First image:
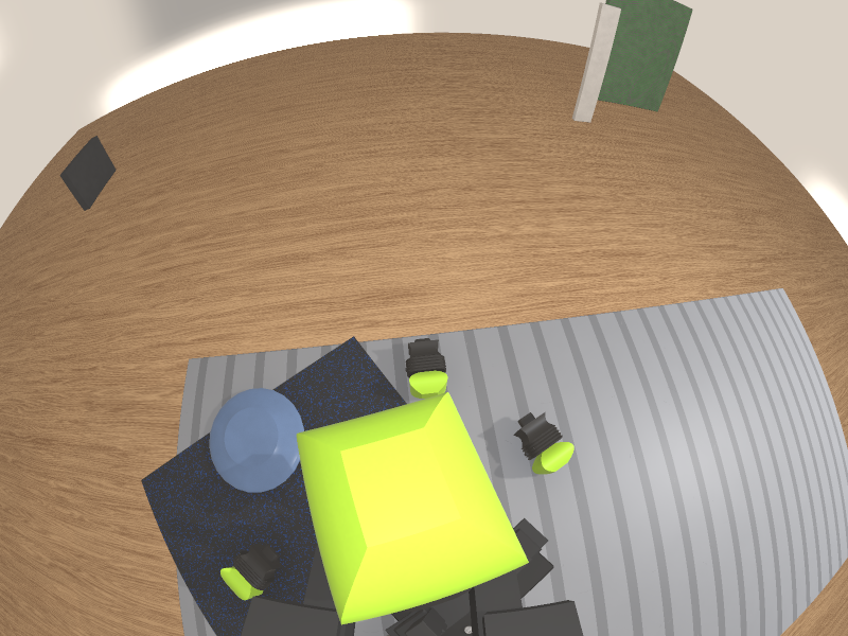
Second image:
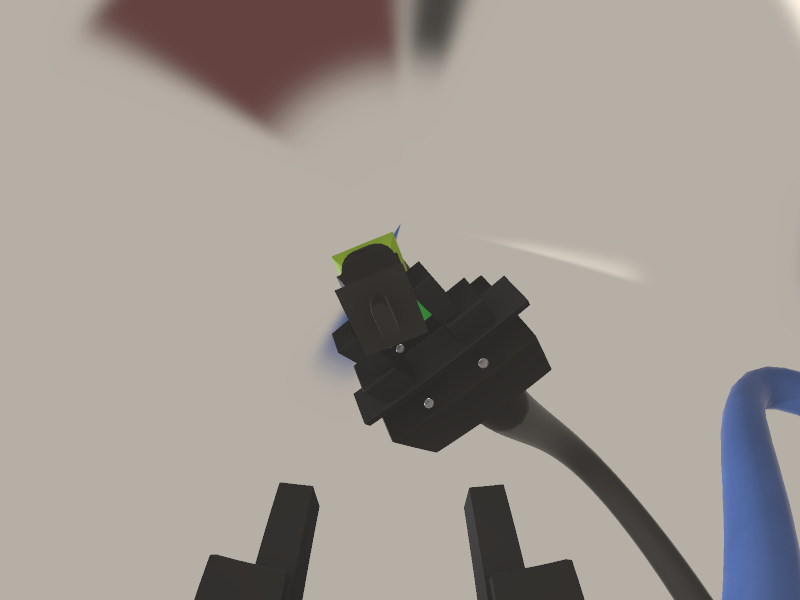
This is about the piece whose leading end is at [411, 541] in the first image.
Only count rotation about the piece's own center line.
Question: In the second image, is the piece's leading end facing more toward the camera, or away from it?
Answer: Toward
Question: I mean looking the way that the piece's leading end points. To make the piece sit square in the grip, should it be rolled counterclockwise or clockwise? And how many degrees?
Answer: Clockwise, 19 degrees
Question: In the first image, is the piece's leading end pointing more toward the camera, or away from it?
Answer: Away
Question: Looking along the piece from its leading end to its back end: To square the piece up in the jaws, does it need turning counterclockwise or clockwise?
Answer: Counterclockwise
